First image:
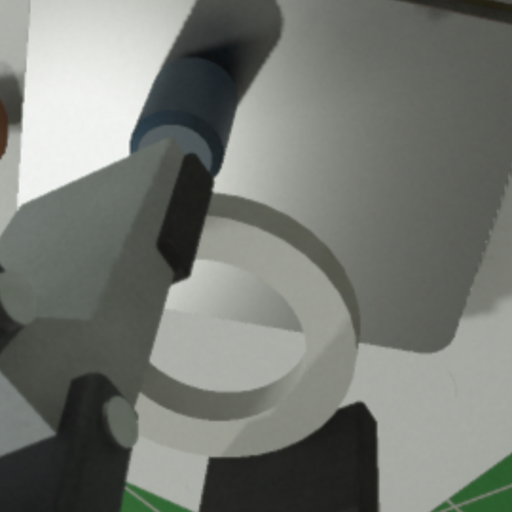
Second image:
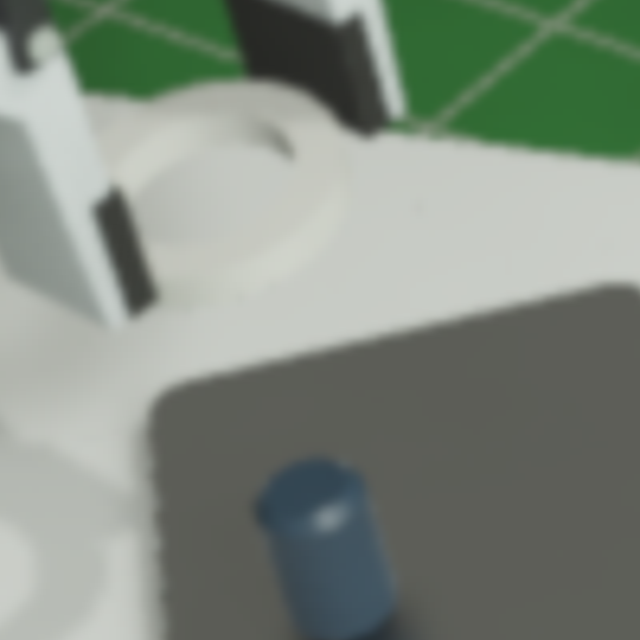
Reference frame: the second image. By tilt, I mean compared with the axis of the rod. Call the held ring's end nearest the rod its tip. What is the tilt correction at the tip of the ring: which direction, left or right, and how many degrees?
Left, 2.2°
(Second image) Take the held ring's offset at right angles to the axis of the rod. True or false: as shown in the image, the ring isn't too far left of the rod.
False
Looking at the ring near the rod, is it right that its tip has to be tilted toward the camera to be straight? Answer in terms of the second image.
Yes
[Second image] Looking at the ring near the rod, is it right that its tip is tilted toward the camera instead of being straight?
No
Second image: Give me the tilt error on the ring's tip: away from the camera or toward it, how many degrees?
Away from the camera, 4.6°
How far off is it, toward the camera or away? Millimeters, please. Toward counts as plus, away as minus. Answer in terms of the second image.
-13 mm
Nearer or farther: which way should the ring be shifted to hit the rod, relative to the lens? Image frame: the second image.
Nearer
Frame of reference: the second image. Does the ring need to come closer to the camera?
Yes.
